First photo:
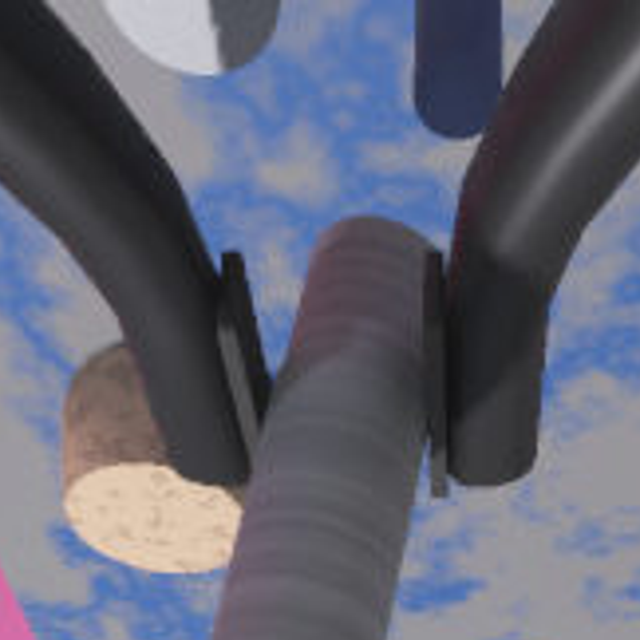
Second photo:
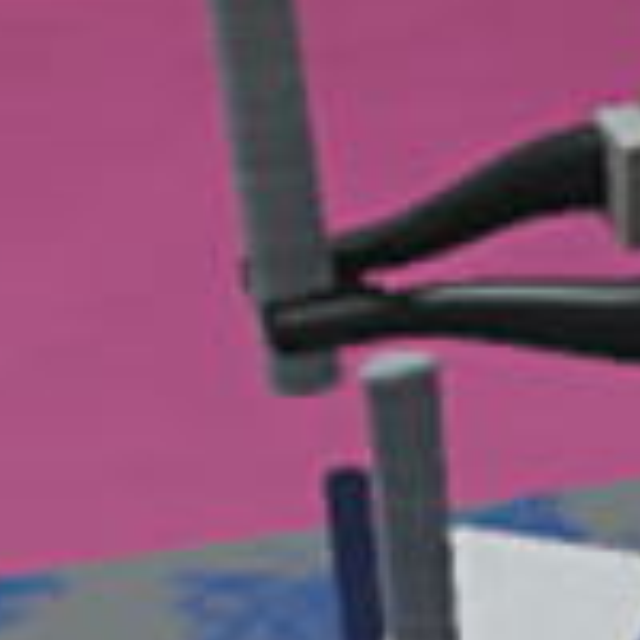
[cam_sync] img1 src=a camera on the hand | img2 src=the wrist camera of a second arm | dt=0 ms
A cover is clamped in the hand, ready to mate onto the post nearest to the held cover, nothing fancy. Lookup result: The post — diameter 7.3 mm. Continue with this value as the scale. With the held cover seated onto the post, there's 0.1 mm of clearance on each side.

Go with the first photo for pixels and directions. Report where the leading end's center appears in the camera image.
(382,274)

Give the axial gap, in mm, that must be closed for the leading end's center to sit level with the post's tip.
14 mm

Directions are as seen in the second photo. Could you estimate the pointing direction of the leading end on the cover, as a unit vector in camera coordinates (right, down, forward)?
[0.09, 0.93, 0.35]

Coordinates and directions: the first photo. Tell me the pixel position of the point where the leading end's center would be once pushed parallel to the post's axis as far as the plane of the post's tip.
(385,139)

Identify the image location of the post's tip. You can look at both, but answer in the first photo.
(458,98)

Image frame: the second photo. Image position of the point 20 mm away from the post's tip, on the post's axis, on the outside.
(334,362)

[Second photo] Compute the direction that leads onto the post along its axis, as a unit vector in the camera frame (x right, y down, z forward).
[0.05, 0.87, 0.50]

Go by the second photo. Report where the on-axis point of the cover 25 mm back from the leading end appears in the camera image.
(283,224)

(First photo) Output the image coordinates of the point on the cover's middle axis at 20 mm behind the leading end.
(335,483)

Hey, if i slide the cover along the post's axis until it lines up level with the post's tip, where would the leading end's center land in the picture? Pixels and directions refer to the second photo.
(315,462)

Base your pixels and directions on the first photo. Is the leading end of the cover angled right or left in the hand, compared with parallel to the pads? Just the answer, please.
right

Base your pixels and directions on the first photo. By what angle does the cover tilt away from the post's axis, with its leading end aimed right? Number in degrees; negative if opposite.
9.3

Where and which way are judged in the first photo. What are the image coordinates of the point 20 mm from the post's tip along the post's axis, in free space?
(457,300)

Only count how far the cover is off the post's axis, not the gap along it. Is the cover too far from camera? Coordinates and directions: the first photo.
Yes

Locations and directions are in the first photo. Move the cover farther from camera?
No

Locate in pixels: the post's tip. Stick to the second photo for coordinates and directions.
(346,477)

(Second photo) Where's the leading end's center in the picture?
(305,384)
